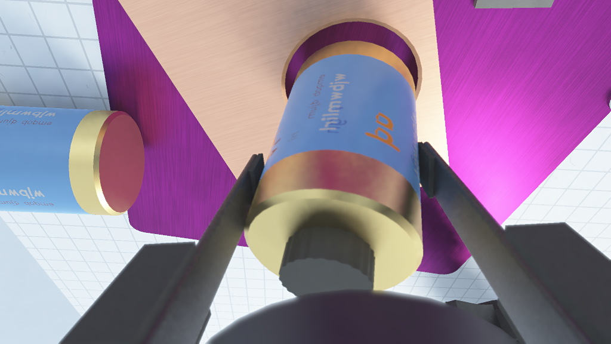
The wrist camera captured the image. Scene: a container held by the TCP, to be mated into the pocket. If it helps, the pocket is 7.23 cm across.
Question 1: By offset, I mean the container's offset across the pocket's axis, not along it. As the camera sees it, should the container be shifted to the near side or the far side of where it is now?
the near side
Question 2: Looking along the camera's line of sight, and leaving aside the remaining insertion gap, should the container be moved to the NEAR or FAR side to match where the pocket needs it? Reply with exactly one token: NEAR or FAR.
NEAR
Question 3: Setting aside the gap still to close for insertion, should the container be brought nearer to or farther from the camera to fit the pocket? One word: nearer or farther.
nearer
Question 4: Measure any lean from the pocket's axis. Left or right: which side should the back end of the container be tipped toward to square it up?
Right
